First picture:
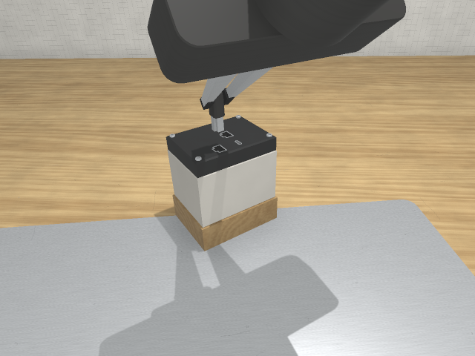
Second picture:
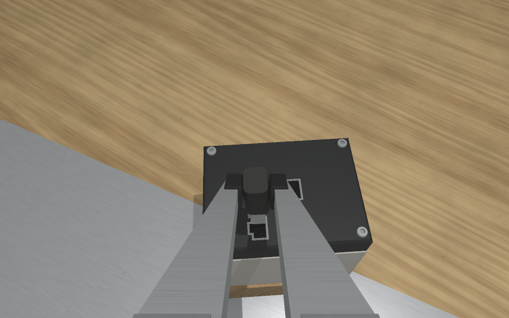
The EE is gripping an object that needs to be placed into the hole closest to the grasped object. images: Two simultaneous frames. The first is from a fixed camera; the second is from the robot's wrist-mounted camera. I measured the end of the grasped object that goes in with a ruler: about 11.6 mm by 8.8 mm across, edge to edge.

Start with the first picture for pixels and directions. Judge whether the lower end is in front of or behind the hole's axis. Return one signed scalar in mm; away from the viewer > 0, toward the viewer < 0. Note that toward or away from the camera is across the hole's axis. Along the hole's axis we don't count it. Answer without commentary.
-1
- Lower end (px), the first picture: (218, 129)
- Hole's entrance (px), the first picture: (219, 148)
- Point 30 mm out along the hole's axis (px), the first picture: (217, 121)
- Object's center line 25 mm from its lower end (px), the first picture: (216, 105)
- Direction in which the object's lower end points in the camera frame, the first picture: [0.05, 0.81, 0.58]
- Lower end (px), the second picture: (258, 213)
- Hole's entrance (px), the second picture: (259, 227)
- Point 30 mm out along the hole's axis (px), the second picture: (259, 205)
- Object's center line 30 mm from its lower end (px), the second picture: (256, 187)
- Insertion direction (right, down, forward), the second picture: [0.01, 0.52, 0.85]
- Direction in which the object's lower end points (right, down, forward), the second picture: [0.05, 0.50, 0.86]
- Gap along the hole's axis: 22 mm
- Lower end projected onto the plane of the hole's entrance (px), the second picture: (259, 228)
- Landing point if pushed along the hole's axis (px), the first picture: (219, 148)
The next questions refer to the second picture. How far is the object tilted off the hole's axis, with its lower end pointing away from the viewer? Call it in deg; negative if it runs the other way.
1.3
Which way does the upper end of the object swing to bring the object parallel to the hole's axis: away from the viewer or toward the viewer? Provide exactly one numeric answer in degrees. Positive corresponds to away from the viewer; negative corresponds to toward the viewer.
1.3
